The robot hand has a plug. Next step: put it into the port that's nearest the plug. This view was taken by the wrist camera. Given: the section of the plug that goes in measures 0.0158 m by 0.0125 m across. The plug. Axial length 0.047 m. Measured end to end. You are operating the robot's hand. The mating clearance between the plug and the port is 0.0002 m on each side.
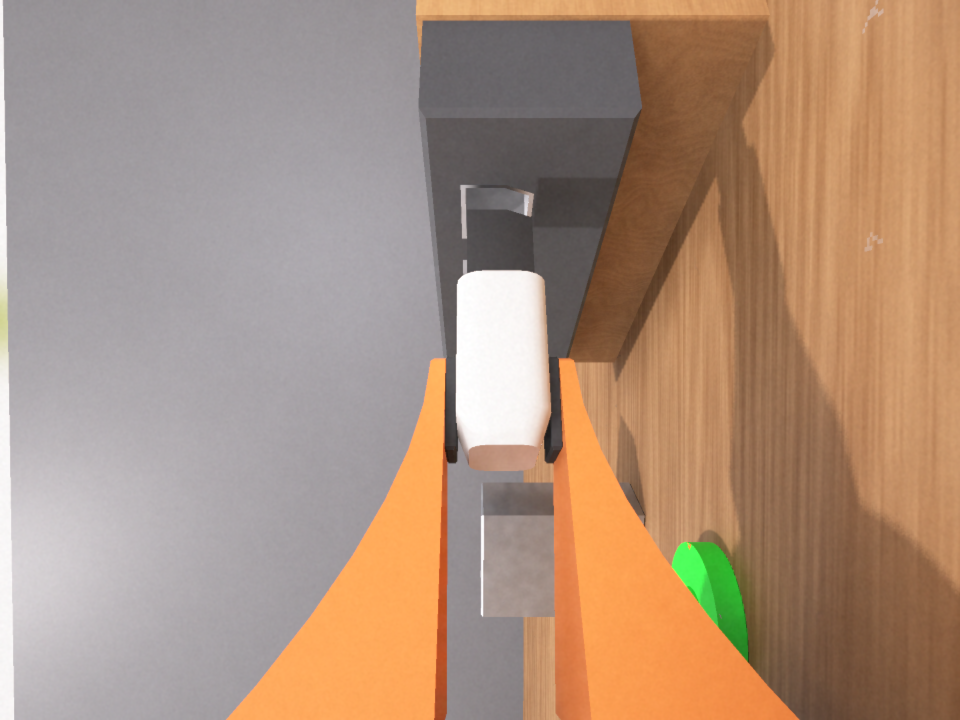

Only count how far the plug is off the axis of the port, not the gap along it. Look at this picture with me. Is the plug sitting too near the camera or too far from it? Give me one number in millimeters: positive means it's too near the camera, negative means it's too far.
+3.3 mm
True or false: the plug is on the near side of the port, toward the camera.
True
